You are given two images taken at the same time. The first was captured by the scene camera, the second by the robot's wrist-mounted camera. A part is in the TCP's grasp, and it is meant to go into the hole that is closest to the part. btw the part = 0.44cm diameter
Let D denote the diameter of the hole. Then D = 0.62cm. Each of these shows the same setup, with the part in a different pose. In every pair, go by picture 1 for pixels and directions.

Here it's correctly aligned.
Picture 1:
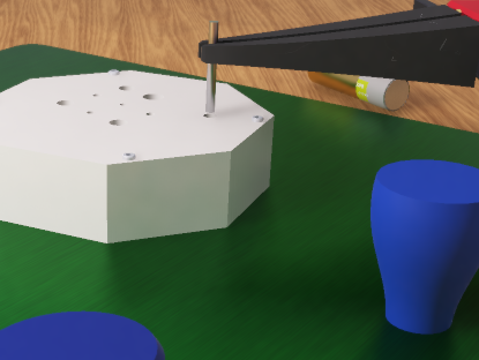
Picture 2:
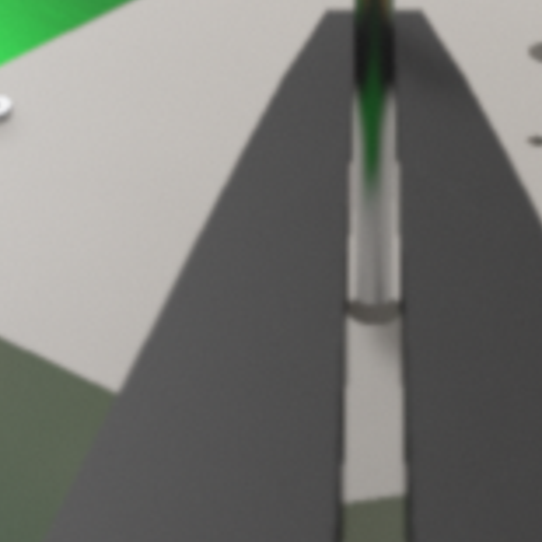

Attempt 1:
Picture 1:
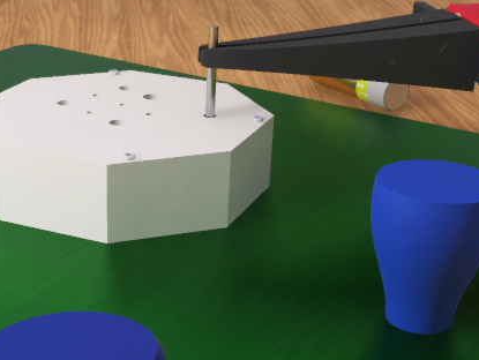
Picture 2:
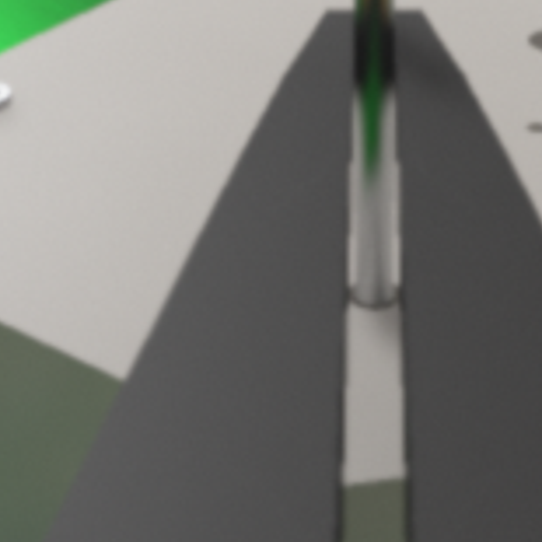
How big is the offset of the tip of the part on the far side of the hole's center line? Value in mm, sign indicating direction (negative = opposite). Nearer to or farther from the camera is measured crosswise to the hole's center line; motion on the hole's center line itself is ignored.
0.0

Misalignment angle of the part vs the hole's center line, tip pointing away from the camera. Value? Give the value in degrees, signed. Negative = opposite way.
0
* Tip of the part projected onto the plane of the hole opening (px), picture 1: [209, 115]

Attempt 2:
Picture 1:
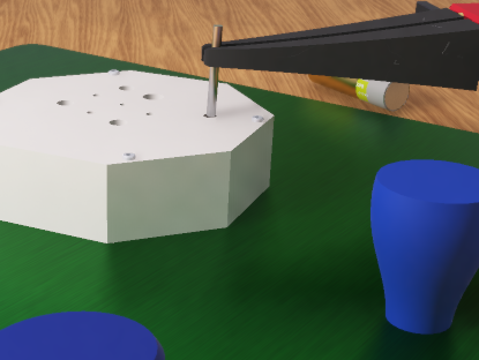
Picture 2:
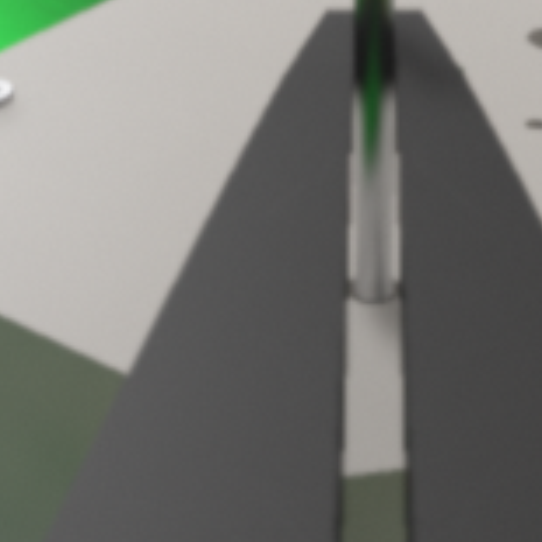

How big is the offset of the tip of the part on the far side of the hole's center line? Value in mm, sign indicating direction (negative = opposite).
+0.2

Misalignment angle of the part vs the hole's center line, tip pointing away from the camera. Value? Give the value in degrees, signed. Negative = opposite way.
0
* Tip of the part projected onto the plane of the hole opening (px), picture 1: [210, 115]

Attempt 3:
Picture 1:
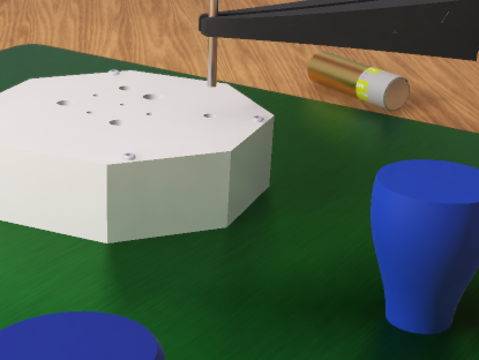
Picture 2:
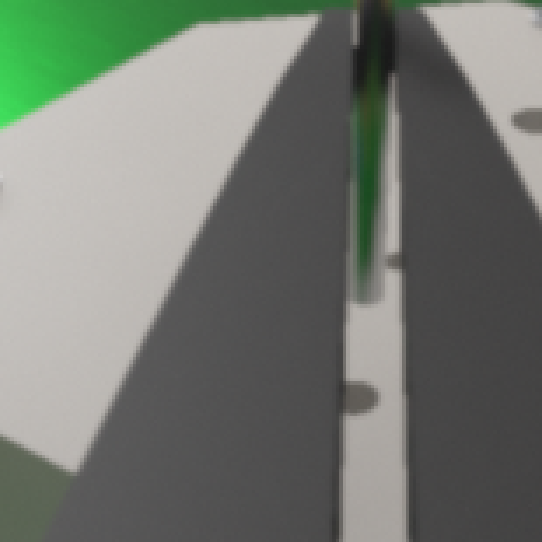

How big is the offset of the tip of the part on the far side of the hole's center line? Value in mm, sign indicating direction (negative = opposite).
+1.5

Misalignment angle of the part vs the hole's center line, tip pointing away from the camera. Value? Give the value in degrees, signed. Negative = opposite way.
-2
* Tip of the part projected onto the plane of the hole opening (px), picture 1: [210, 114]

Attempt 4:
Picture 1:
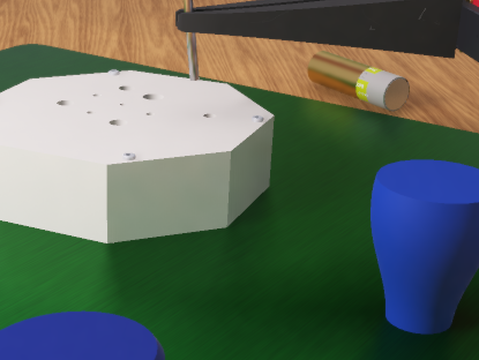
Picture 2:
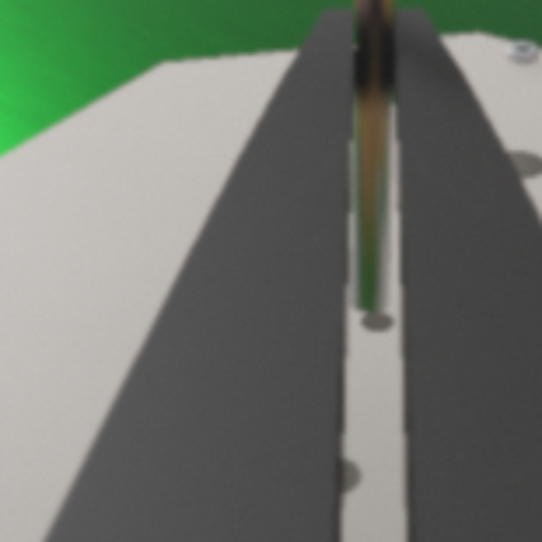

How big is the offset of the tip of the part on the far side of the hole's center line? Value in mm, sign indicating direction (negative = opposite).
+2.6
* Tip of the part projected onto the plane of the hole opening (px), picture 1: [193, 113]
